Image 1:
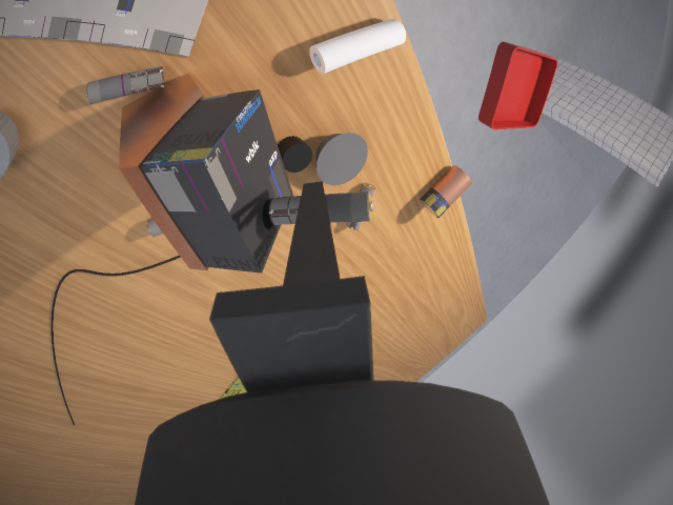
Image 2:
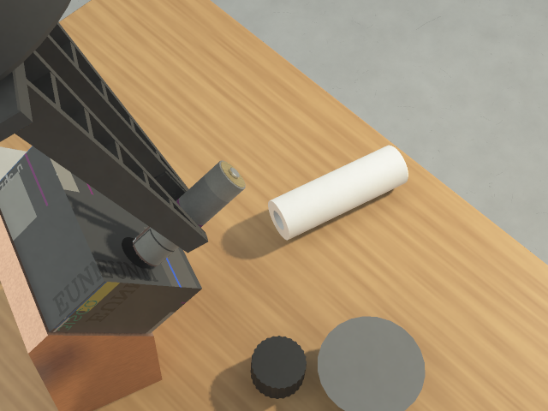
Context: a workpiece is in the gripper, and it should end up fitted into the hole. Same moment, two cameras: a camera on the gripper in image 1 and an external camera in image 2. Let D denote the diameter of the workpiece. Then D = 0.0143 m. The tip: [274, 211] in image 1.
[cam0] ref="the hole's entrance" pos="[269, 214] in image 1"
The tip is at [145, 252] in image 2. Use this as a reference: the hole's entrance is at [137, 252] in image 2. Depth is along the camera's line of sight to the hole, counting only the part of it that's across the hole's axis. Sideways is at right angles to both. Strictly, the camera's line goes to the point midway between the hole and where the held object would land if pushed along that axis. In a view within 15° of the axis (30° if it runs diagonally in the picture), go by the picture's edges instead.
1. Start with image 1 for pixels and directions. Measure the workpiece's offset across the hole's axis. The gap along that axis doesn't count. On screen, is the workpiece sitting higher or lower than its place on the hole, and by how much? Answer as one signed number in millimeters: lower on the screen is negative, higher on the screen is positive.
+1.6 mm
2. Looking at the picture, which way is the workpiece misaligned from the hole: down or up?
Up
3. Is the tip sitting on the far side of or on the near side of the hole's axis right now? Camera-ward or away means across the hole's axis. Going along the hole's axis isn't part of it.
far side
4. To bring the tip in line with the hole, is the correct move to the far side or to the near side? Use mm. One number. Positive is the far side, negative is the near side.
-2.7
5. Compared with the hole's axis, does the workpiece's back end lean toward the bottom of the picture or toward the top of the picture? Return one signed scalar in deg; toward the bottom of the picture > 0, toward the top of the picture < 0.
-5
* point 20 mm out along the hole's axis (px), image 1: [305, 215]
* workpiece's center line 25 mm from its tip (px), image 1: [320, 208]
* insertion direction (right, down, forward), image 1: [-0.97, -0.06, 0.24]
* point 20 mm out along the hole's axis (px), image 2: [169, 222]
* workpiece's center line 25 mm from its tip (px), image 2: [188, 214]
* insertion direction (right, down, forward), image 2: [-0.69, 0.61, 0.40]
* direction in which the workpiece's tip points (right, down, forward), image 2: [-0.71, 0.62, 0.32]
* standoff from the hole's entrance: 1.6 mm
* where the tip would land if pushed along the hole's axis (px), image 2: [143, 255]
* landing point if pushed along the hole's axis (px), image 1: [271, 211]
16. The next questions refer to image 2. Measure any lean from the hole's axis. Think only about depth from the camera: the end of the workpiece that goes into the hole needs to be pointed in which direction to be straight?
Away from the camera
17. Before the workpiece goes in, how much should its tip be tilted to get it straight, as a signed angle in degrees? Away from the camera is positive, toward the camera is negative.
+5°
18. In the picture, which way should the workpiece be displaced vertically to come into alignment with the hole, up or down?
Up
